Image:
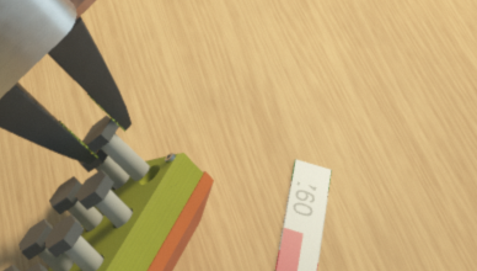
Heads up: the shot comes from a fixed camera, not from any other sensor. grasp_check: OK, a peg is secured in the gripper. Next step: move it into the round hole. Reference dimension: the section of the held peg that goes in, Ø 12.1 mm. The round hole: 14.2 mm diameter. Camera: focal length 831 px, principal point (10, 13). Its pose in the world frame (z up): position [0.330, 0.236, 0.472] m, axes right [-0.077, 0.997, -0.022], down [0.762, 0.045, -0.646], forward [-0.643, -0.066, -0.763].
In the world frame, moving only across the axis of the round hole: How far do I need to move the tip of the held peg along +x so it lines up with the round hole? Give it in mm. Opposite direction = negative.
+4.8
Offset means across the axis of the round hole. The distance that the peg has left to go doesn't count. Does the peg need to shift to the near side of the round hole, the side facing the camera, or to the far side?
near
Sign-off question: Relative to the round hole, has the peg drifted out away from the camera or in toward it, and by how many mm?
Out away from the camera, 9.4 mm
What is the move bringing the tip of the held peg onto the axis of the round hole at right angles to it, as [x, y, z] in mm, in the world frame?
[4.8, 3.6, 7.7]
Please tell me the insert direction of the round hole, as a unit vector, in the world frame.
[0.40, 0.71, -0.58]
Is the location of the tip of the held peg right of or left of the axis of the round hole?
Left
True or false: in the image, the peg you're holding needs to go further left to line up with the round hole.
False
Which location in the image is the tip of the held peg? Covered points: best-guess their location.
(141, 172)
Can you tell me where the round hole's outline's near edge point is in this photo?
(153, 177)
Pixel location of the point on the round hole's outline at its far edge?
(146, 171)
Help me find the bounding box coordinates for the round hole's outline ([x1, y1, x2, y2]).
[140, 165, 159, 183]
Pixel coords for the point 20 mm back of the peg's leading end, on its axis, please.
(117, 149)
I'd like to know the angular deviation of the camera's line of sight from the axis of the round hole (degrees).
67.8
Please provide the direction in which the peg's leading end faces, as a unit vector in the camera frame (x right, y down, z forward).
[0.72, 0.69, 0.13]
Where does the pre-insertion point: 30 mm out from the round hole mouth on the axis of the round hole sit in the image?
(114, 137)
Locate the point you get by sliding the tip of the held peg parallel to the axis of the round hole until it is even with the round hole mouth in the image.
(141, 173)
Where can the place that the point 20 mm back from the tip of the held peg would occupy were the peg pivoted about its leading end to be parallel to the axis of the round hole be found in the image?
(118, 149)
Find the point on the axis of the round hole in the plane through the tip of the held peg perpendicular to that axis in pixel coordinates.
(149, 173)
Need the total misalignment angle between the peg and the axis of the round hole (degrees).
2.0
